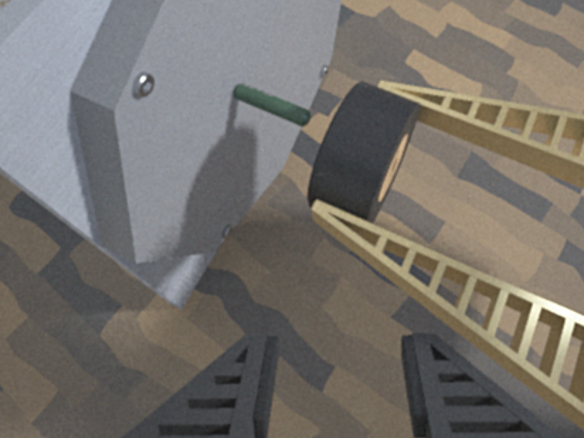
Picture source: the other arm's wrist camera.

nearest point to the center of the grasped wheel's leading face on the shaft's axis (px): (340, 132)
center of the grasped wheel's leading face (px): (336, 144)
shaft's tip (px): (308, 119)
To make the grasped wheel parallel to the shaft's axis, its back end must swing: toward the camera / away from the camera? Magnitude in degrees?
toward, 1°
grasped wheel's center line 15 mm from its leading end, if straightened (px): (378, 162)
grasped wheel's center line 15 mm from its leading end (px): (379, 162)
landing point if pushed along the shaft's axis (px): (305, 131)
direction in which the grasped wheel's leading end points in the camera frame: [-0.91, -0.38, 0.19]
